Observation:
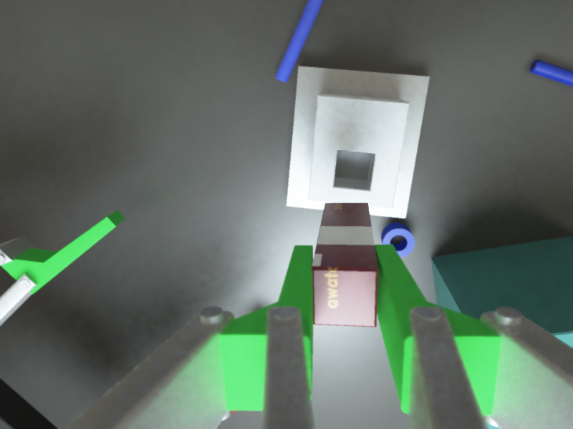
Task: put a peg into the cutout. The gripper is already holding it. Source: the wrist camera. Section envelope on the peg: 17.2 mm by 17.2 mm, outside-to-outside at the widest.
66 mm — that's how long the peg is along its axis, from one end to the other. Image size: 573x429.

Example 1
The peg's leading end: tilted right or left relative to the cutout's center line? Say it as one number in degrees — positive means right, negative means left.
2

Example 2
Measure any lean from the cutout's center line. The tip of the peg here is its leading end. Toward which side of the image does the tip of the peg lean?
Right

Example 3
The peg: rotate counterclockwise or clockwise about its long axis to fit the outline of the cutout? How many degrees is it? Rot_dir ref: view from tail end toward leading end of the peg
clockwise, 7°

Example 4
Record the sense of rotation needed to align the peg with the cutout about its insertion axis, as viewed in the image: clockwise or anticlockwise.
clockwise

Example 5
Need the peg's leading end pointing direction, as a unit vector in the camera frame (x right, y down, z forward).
[0.14, -0.29, 0.95]

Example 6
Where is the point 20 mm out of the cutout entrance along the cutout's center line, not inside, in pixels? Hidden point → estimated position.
[356, 179]

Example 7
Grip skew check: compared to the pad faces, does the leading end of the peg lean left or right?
right

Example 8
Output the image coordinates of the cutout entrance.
[354, 170]

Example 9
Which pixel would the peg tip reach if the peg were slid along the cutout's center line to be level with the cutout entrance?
[344, 201]

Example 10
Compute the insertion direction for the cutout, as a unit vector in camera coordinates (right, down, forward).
[0.11, -0.29, 0.95]

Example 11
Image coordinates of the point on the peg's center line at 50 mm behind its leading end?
[345, 273]

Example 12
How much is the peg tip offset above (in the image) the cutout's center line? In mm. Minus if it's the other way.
-15.3

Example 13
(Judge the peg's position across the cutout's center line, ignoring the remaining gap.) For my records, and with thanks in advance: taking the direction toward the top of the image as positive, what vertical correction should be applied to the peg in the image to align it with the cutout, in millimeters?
+15.3 mm

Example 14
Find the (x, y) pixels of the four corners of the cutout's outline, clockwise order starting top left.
[337, 150], [375, 153], [370, 190], [333, 186]

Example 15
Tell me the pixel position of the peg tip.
[346, 222]
